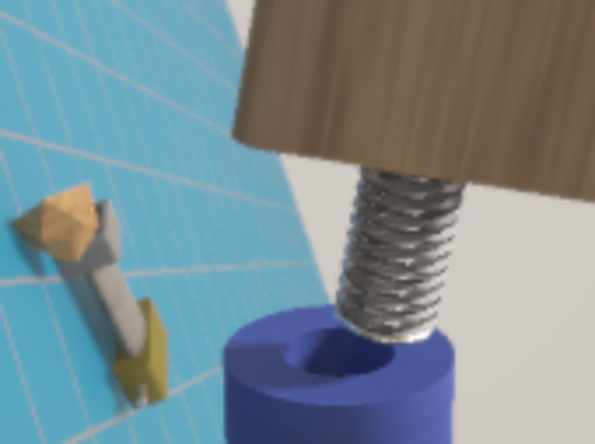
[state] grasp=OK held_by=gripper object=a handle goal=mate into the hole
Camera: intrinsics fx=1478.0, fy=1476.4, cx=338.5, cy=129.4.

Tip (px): (383, 319)
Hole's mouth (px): (339, 351)
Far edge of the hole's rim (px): (339, 327)
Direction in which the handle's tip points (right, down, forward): [-0.17, 0.91, 0.37]
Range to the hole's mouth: 11.4 cm
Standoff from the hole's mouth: 3.4 mm
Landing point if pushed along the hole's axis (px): (383, 359)

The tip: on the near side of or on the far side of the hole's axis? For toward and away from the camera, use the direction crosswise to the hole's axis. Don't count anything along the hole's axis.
Near side

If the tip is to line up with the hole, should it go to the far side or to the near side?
Far side

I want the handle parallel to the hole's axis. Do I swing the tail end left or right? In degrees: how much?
Left, 10°

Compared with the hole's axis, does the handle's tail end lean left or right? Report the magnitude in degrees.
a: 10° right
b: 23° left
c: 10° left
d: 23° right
a

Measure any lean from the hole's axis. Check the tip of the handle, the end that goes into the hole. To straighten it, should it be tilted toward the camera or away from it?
Toward the camera

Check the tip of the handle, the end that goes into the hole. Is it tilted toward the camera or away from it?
Away from it
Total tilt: 11°
